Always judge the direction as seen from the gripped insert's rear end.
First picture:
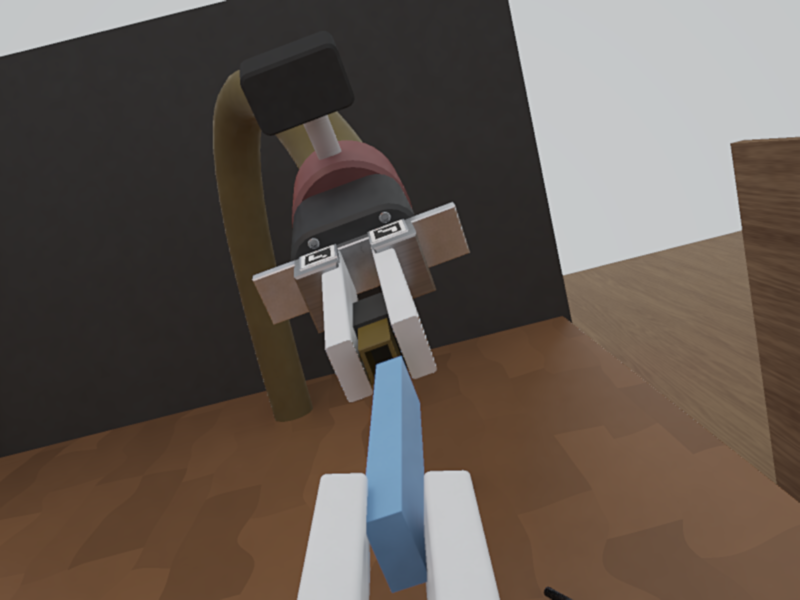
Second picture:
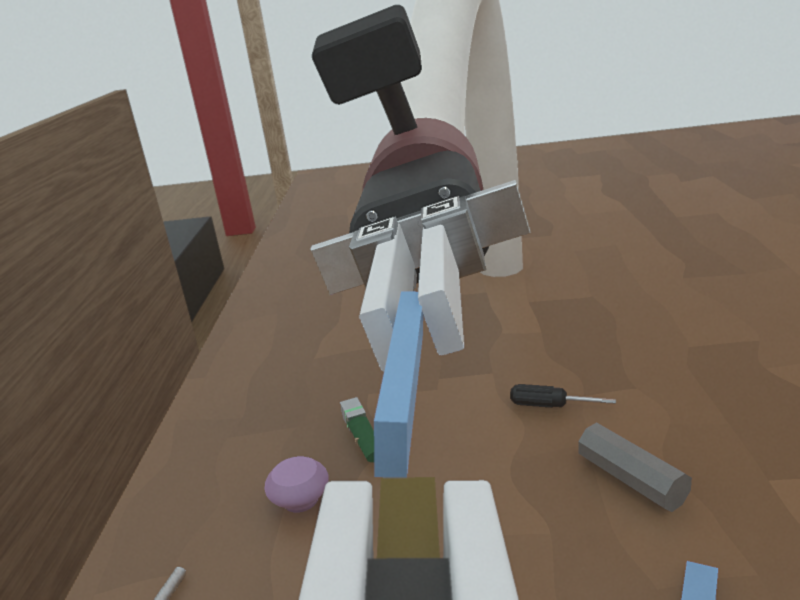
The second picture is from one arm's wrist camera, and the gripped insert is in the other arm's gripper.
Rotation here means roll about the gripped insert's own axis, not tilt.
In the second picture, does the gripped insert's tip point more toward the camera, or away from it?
Toward

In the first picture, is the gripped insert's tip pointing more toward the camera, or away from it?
Away

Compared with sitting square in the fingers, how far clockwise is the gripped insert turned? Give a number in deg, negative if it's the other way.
-20

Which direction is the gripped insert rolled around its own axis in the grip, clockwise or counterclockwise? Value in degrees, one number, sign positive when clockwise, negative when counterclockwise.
-20
